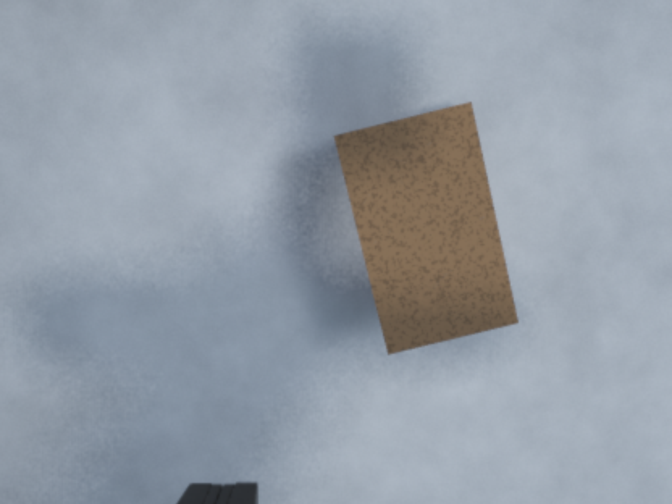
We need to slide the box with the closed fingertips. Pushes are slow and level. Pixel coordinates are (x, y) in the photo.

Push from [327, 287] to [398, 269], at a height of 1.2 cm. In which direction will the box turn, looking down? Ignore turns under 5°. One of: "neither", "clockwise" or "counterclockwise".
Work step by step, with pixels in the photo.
In the photo, it goes mostly right.
The center of mass is at [418, 223]. Projected to the push's height, it's at [413, 218].
The push's line passes below the center of mass.
Pushing right, below the center of mass, turns it counterclockwise.
Answer: counterclockwise
